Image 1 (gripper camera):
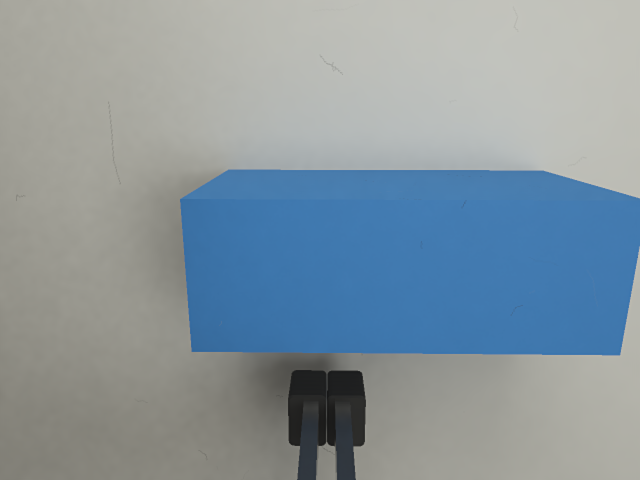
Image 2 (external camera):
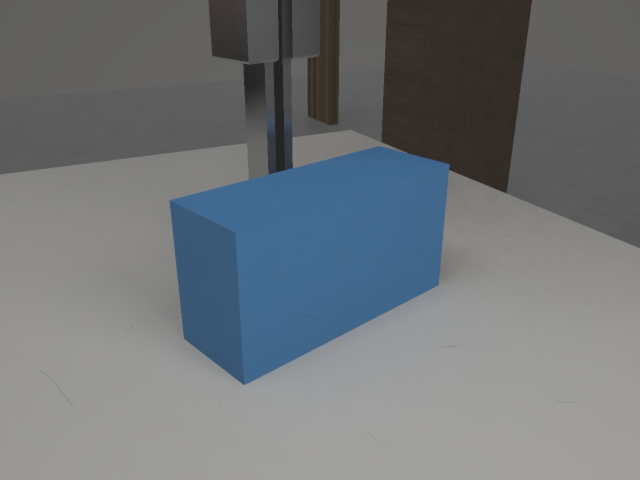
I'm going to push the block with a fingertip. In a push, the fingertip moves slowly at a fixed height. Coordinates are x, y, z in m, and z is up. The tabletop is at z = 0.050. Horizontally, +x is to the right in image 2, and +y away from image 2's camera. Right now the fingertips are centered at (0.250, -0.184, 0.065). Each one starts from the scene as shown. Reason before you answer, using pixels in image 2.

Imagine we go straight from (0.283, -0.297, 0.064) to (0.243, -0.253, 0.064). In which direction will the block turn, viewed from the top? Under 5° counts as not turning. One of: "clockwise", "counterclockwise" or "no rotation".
Center of mass: (321, 248)
Path: (364, 381) to (235, 301)
Looking along the push, its line passes 0.034 m left of the center of mass.
Pushing on the left turns it clockwise.
Answer: clockwise

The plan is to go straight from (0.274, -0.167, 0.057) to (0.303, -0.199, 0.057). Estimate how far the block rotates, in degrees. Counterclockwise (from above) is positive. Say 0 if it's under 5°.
Center of mass: (321, 248)
Path: (324, 226) to (394, 254)
Looking along the push, its line passes 0.046 m left of the center of mass.
Pushing on the left turns it clockwise.
Answer: -19

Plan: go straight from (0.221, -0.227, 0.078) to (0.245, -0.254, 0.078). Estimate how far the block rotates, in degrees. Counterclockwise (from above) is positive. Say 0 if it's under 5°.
Center of mass: (321, 248)
Path: (181, 234) to (240, 266)
Looking along the push, its line passes 0.033 m right of the center of mass.
Pushing on the right turns it counterclockwise.
Answer: 22

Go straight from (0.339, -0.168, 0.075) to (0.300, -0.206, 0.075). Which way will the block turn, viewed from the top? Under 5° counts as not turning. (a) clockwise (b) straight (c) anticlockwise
Center of mass: (321, 248)
Path: (467, 188) to (392, 219)
The line of the push goes through the center of mass.
That leaves almost no lever to turn it.
Answer: b

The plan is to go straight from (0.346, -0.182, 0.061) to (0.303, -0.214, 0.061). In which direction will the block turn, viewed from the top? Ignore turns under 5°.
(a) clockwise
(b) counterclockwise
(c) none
Center of mass: (321, 248)
Path: (487, 230) to (400, 261)
Looking along the push, its line passes 0.004 m left of the center of mass.
That leaves almost no lever to turn it.
Answer: c
